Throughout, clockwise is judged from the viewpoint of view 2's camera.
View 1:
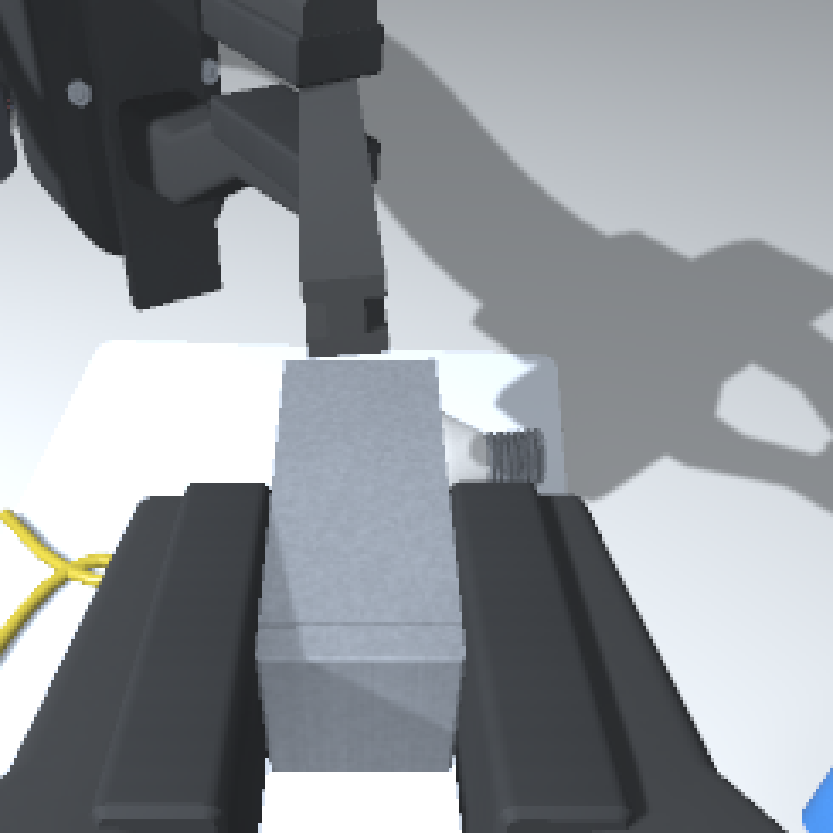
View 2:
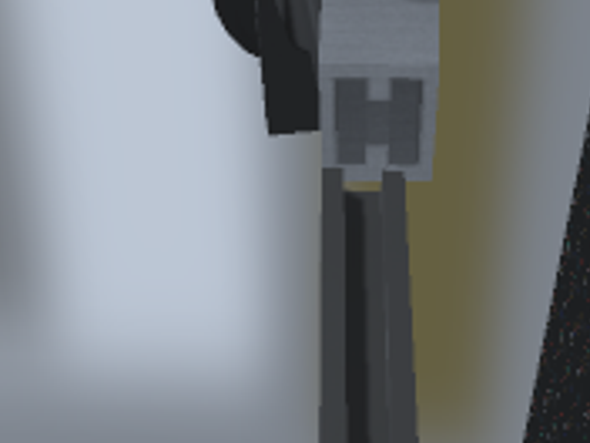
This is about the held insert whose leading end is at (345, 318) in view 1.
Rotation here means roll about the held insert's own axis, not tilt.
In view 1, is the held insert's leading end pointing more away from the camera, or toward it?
toward
